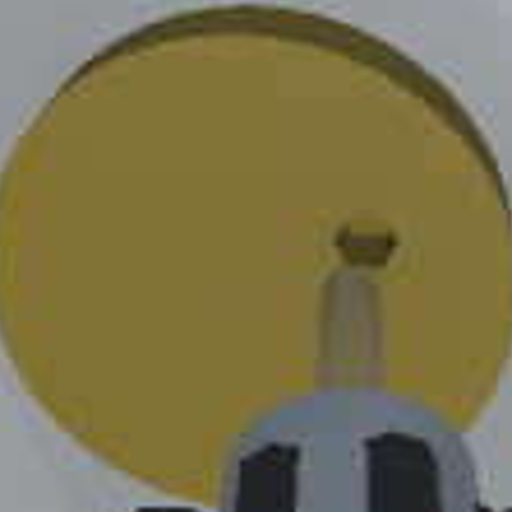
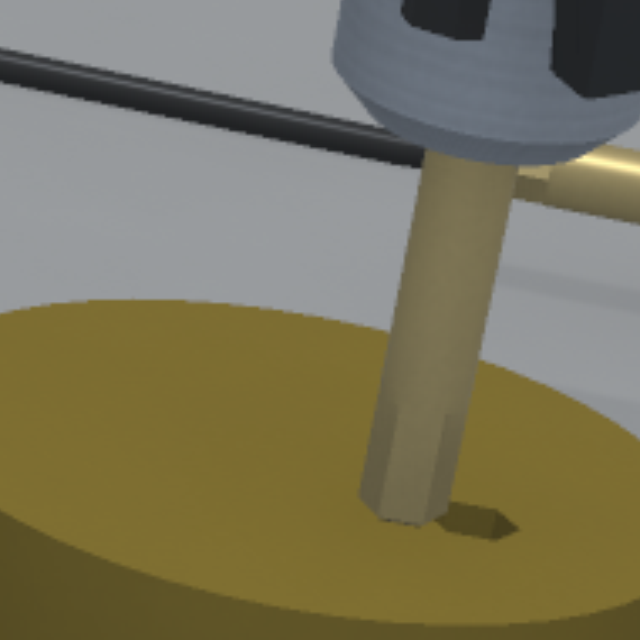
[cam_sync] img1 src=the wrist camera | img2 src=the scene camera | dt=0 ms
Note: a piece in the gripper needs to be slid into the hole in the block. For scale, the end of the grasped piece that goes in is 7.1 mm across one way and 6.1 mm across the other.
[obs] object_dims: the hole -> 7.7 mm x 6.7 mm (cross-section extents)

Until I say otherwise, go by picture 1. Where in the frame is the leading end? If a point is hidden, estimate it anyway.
(350, 286)
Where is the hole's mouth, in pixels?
(365, 243)
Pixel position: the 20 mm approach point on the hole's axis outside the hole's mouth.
(355, 334)
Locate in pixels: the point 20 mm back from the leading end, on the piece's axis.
(350, 389)
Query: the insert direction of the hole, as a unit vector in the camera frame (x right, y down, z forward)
[0.06, -0.37, 0.93]
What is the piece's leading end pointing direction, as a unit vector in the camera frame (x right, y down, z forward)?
[0.00, -0.42, 0.91]
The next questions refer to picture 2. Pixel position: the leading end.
(401, 509)
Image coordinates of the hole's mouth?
(472, 520)
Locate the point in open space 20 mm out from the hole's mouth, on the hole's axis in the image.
(524, 281)
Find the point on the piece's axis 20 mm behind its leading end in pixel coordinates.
(448, 274)
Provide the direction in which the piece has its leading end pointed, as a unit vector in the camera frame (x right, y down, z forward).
[-0.14, 0.83, 0.54]
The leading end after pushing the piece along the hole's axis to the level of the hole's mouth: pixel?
(400, 513)
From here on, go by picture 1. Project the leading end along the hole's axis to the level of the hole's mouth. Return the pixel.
(350, 285)
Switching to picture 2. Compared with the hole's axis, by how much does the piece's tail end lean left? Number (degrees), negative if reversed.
0
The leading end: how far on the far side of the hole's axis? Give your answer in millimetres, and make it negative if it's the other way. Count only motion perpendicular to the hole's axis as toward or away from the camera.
-1.6
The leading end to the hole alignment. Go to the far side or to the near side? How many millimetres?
1.6 mm to the far side
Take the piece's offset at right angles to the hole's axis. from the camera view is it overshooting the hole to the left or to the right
to the left
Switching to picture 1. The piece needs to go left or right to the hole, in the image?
Right
